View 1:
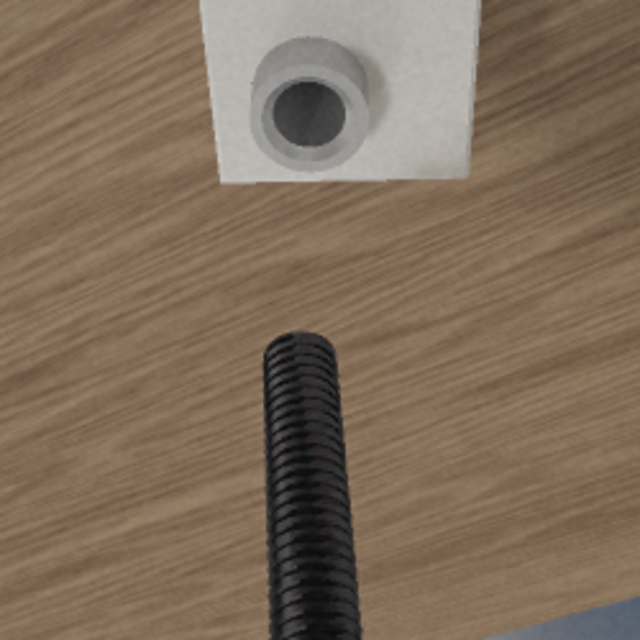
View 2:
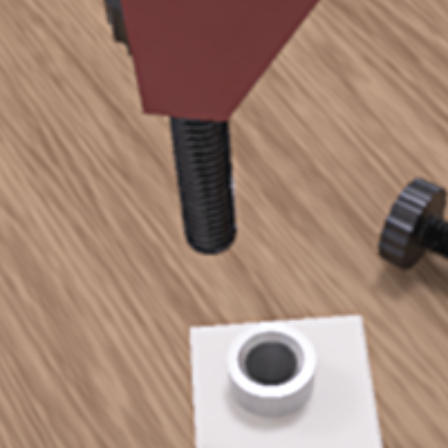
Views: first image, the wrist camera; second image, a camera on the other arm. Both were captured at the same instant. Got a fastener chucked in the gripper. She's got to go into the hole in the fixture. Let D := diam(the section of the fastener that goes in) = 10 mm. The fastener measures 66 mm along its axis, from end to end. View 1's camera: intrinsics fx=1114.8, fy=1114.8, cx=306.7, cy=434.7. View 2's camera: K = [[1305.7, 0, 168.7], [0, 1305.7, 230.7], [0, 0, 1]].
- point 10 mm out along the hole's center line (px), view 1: [306, 157]
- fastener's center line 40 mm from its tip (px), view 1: [314, 609]
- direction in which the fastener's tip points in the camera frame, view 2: [0.08, 0.57, 0.82]
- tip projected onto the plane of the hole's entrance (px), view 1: [309, 178]
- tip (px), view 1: [299, 356]
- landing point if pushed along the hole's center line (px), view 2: [222, 361]
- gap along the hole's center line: 42 mm
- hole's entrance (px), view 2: [271, 358]
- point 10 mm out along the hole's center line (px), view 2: [269, 331]
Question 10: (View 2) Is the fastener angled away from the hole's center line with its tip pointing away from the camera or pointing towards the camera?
away
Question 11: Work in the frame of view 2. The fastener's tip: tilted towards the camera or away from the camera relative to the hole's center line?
away
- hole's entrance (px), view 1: [308, 120]
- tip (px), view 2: [210, 234]
